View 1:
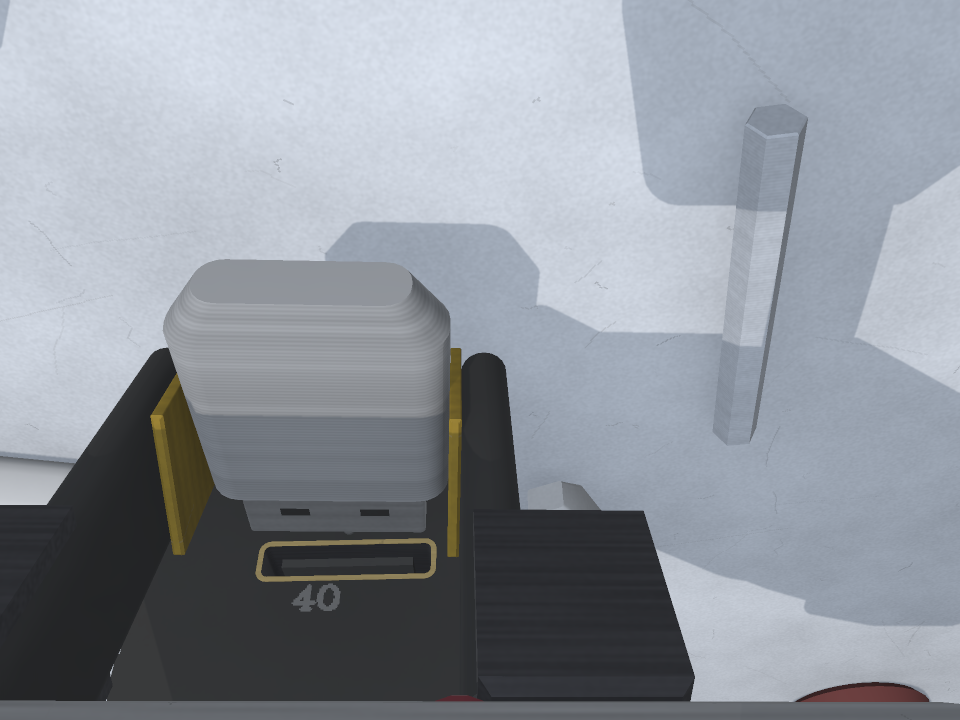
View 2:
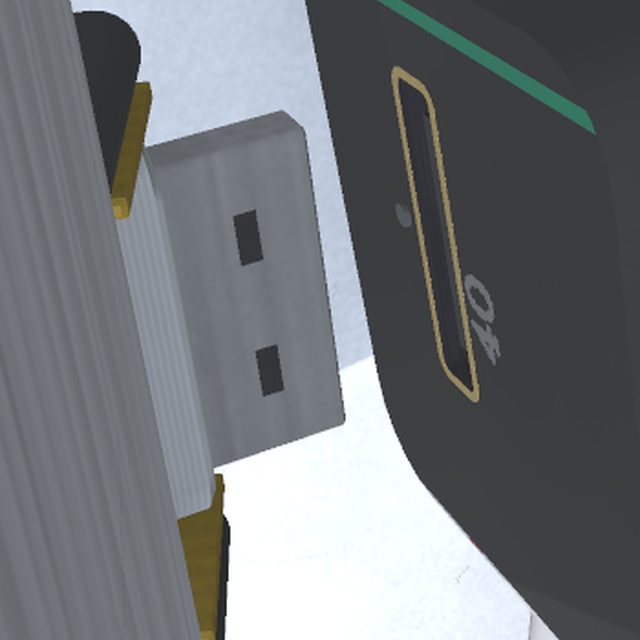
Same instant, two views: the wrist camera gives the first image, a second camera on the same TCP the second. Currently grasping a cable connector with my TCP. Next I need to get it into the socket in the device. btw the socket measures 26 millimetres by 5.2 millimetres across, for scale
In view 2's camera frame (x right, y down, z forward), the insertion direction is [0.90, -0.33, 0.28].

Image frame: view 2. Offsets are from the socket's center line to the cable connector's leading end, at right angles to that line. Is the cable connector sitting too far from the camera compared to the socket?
Yes

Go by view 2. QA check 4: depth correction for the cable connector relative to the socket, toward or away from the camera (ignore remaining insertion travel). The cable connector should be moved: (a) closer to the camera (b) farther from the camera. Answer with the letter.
a

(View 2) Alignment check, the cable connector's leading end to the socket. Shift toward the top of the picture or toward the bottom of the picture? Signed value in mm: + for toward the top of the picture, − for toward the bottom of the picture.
-1.0

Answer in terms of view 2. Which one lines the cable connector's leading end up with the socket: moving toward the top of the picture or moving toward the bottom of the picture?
Down

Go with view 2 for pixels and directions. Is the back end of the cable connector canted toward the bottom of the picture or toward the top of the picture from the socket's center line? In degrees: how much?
3° up

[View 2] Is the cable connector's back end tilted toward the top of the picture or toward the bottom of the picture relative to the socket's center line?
Up
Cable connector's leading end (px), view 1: [339, 518]
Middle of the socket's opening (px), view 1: [346, 559]
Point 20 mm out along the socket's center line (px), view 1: [326, 489]
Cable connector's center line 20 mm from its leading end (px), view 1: [326, 437]
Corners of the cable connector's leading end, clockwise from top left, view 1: [255, 504], [426, 506], [425, 533], [250, 531]
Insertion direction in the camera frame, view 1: [0.02, 0.65, 0.76]
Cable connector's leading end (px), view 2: [316, 271]
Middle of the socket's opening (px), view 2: [436, 240]
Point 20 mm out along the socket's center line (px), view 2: [192, 332]
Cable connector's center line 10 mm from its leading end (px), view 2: [190, 310]
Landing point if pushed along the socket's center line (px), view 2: [426, 230]
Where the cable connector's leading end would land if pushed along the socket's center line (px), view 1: [348, 550]
